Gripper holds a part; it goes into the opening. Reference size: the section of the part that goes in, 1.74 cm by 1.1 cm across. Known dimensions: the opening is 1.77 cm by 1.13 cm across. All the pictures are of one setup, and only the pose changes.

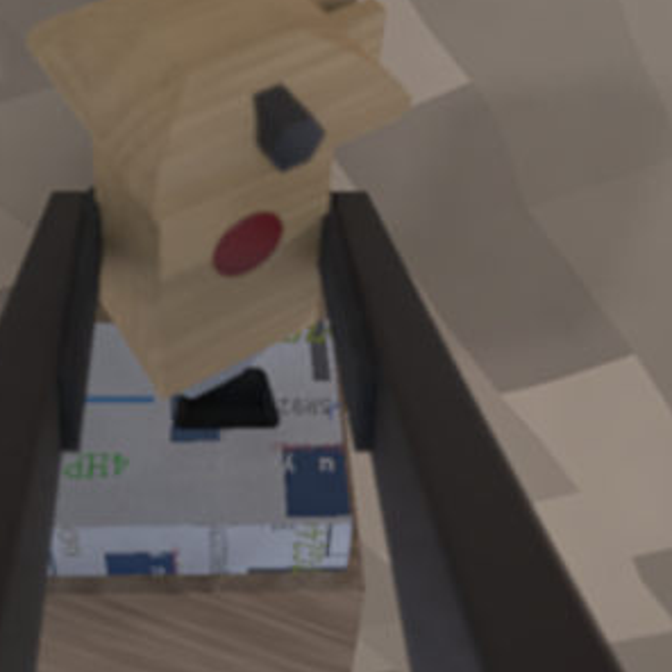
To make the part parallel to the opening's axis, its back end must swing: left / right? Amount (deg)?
Left, 2°
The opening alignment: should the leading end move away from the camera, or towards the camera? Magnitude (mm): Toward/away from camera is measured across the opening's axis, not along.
Away, 9.2 mm
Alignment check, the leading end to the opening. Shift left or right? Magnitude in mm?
Right, 2.9 mm
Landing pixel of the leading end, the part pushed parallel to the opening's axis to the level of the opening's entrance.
(209, 450)

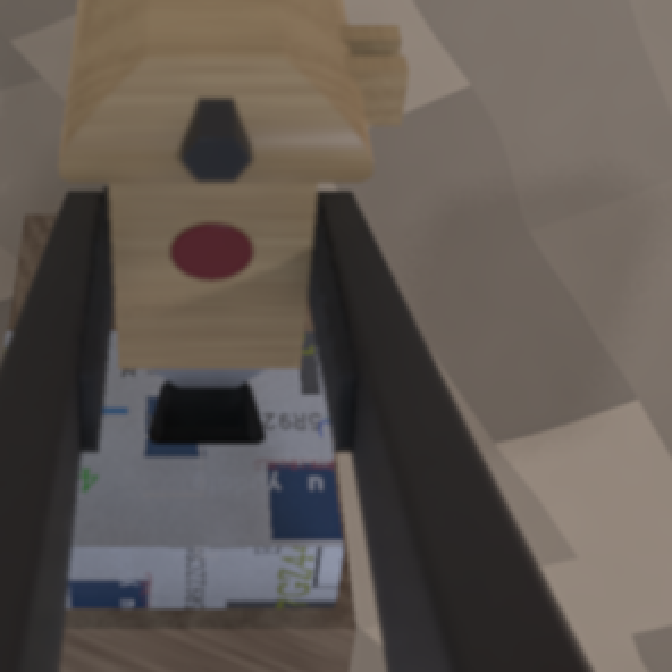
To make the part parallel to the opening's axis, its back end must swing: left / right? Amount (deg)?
0°
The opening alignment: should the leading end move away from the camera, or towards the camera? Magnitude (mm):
0.0 mm
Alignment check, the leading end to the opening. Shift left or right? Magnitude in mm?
0.0 mm
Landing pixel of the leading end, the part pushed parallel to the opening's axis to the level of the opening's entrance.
(206, 410)

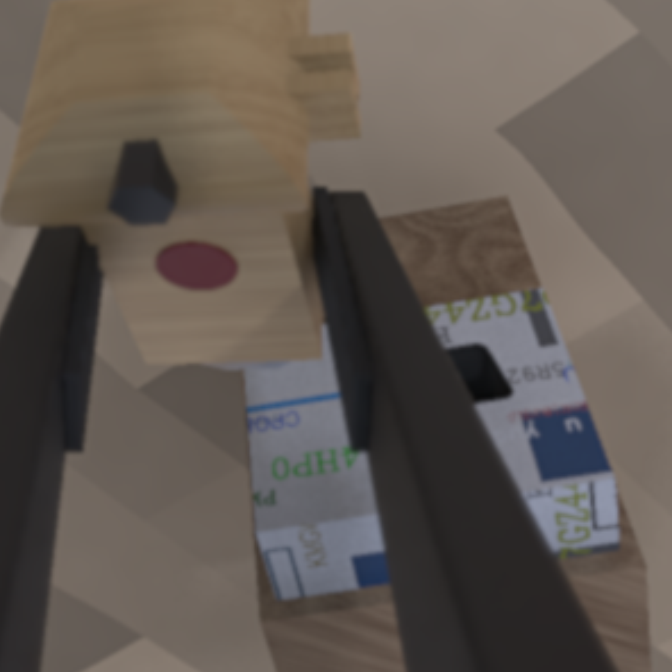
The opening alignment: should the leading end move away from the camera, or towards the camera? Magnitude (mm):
Away, 2.0 mm
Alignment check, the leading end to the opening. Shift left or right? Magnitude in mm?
Right, 28.4 mm
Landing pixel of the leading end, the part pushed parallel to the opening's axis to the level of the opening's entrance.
(273, 421)

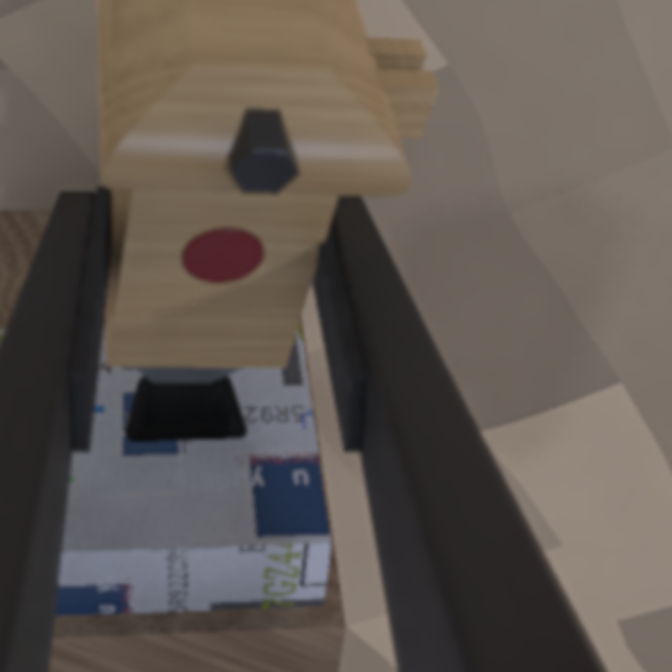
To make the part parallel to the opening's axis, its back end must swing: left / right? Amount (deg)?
Left, 7°
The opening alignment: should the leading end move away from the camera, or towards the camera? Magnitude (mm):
Towards, 4.3 mm
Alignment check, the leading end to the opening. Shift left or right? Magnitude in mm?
Right, 0.8 mm
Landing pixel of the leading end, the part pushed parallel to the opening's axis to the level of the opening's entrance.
(179, 380)

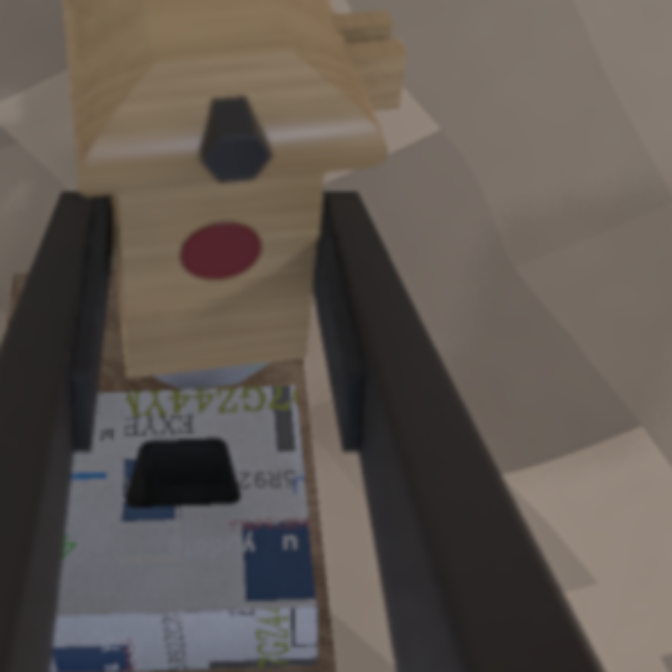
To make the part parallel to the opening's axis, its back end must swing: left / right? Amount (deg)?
Left, 3°
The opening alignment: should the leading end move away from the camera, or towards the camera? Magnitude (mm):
Towards, 3.3 mm
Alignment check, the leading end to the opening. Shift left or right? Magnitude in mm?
Left, 5.0 mm
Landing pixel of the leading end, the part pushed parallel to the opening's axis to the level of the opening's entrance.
(212, 449)

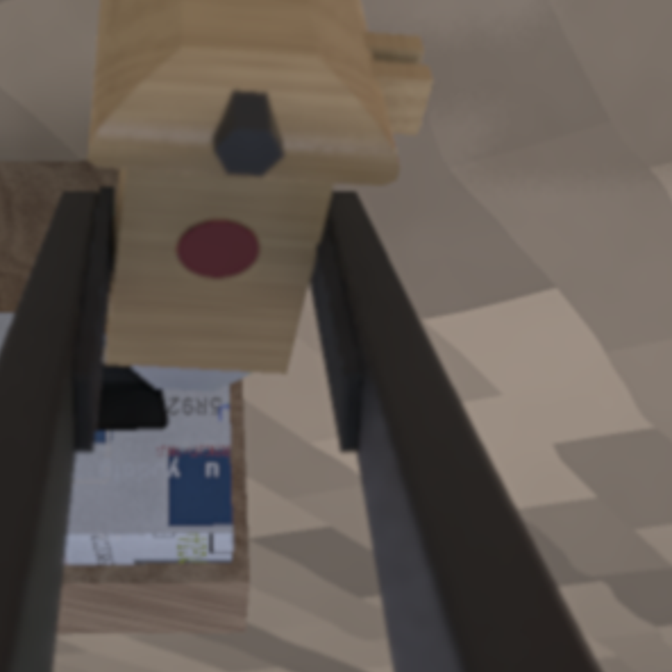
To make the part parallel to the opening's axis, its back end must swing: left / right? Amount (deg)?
Left, 9°
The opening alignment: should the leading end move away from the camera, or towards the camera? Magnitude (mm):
Away, 6.4 mm
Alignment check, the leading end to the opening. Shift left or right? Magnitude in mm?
Left, 11.1 mm
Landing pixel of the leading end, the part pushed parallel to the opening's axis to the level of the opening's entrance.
(187, 425)

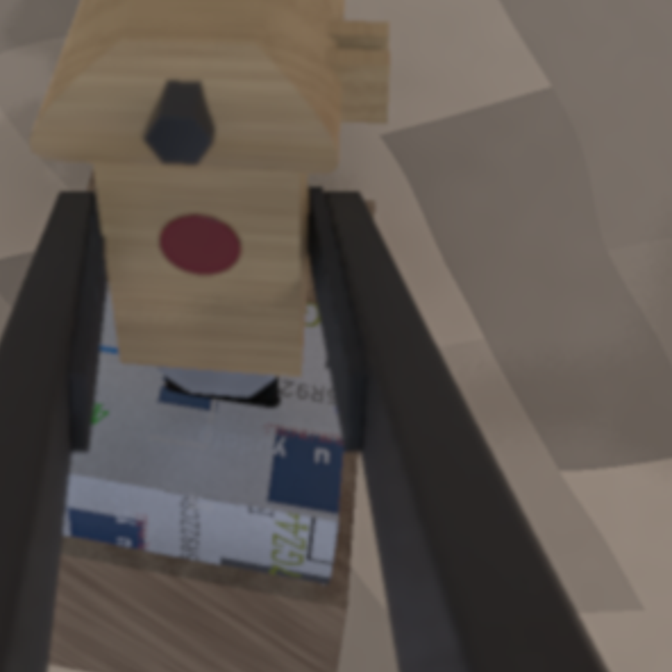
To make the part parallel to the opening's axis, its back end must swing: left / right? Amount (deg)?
Right, 4°
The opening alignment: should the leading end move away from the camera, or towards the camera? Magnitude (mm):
Away, 5.4 mm
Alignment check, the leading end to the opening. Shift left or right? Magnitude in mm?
Right, 0.7 mm
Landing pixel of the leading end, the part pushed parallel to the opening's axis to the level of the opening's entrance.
(220, 399)

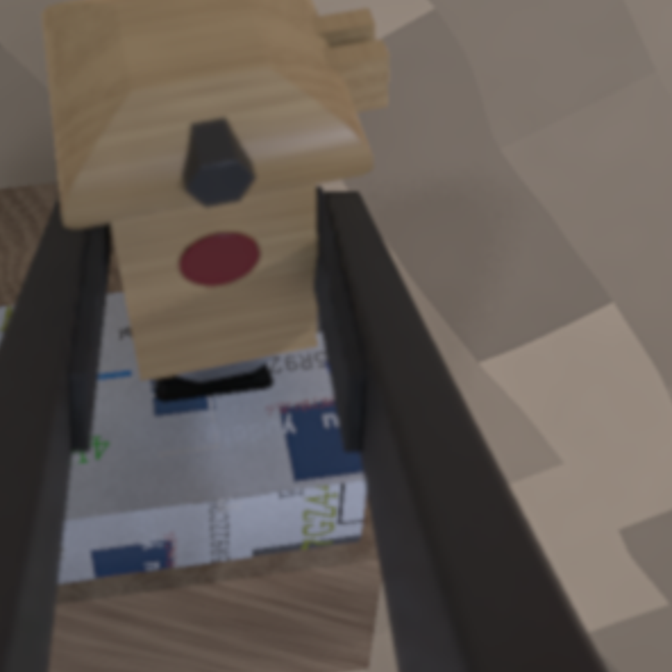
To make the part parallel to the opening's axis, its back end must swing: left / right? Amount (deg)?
Right, 3°
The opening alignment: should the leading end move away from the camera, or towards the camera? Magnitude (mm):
Towards, 0.1 mm
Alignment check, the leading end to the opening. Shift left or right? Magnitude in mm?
Left, 1.8 mm
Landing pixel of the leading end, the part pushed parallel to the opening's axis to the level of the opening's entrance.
(222, 361)
